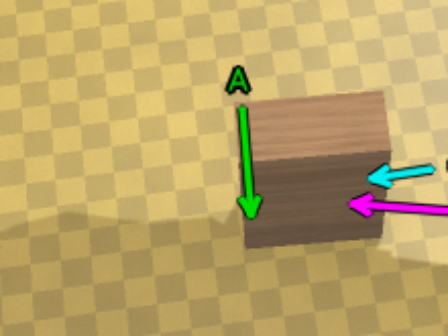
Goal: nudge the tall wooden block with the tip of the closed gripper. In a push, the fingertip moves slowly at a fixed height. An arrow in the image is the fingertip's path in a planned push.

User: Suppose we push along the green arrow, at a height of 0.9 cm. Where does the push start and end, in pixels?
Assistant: From (242, 109) to (251, 215)

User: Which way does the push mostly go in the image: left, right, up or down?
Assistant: down

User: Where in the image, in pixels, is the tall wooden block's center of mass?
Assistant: (311, 173)

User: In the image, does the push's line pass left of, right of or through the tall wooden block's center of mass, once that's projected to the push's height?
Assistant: Left of it

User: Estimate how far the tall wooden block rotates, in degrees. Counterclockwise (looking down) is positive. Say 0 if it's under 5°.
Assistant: 38
